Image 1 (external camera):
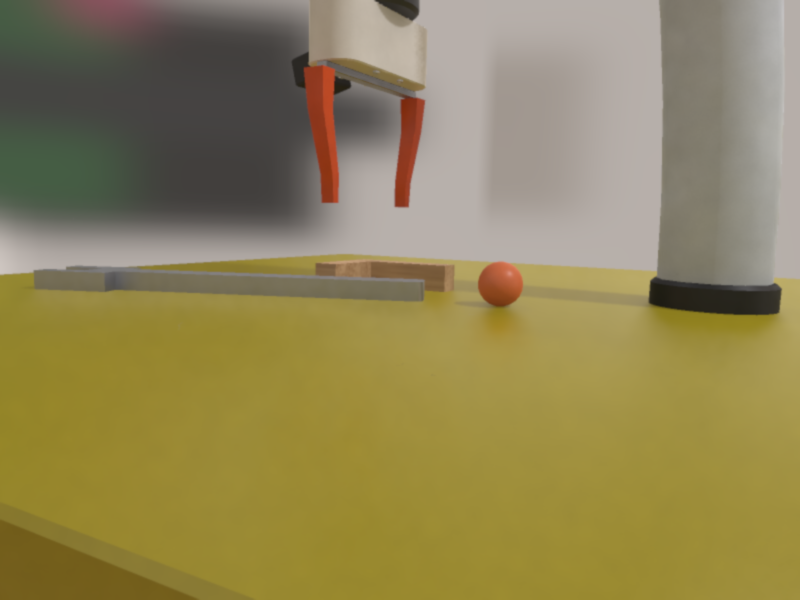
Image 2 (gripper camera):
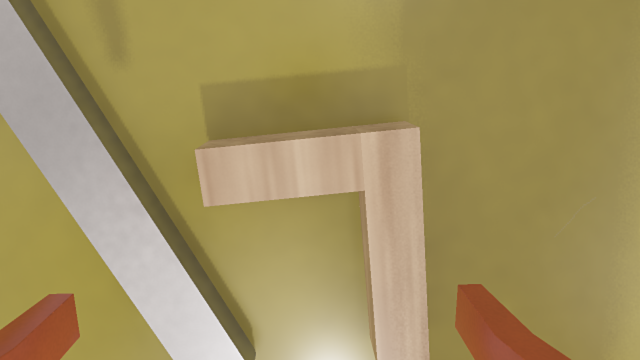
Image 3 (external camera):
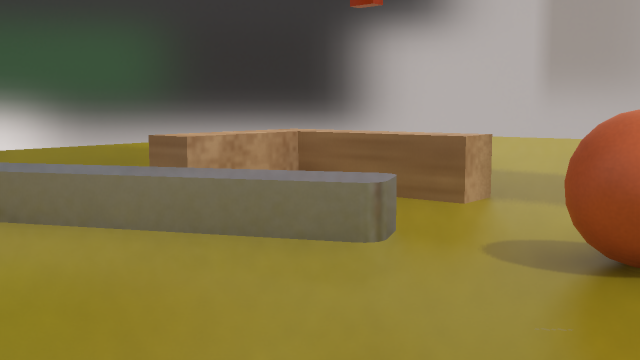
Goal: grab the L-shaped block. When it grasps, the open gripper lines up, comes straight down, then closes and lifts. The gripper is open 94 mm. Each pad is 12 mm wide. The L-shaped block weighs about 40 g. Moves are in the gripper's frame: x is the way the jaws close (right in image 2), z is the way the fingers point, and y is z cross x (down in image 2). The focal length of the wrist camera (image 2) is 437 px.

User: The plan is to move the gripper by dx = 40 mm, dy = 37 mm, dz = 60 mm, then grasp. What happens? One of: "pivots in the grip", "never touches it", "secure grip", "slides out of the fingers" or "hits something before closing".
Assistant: secure grip

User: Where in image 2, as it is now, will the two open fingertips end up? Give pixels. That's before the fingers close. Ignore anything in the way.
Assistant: (265, 318) and (497, 312)

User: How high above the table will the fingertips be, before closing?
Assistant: 11 mm
